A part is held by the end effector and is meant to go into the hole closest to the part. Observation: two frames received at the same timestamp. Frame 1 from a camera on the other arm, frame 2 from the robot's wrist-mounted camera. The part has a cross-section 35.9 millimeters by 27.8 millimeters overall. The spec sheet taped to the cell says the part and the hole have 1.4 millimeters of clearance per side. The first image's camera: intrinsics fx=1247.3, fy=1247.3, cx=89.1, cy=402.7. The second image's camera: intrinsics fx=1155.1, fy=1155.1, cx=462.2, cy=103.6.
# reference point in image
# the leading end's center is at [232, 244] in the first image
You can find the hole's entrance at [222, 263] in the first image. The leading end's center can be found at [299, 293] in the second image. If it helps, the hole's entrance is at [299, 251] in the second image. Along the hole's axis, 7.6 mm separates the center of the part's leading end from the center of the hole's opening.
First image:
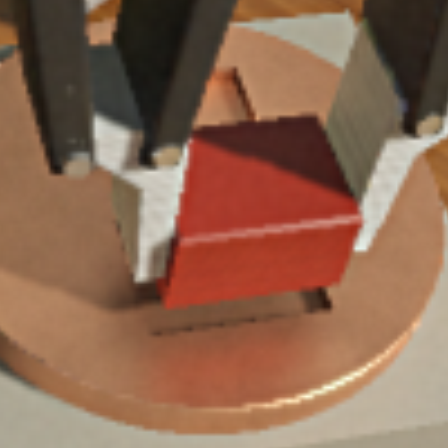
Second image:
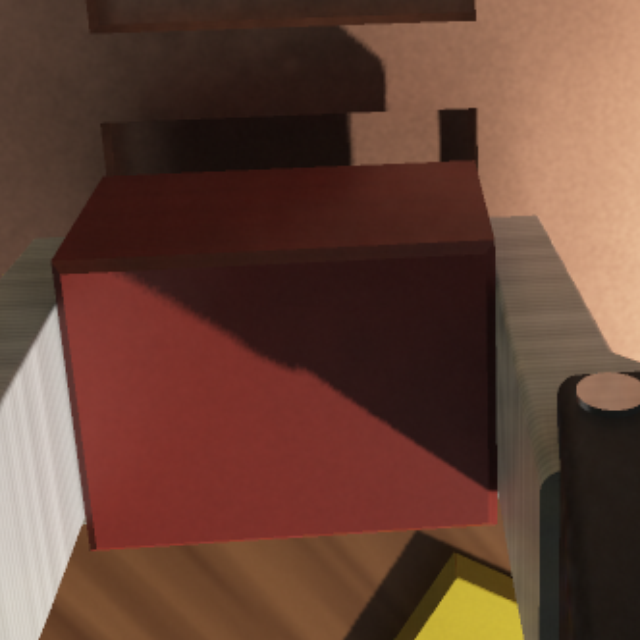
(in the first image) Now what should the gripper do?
It's lined up and straight, so slide it straight in.
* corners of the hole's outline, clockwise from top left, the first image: [114, 218], [288, 196], [334, 309], [150, 336]
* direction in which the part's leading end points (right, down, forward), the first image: [-0.08, 0.53, 0.84]
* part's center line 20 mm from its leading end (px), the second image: [286, 400]
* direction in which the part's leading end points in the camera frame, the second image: [-0.08, -0.30, 0.95]
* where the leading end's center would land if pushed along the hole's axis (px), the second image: [303, 261]
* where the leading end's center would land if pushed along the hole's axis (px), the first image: [226, 268]

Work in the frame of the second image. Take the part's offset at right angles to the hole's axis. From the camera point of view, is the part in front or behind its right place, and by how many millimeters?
Behind, 1.2 mm

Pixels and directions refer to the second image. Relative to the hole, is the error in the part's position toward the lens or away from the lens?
Away from the lens
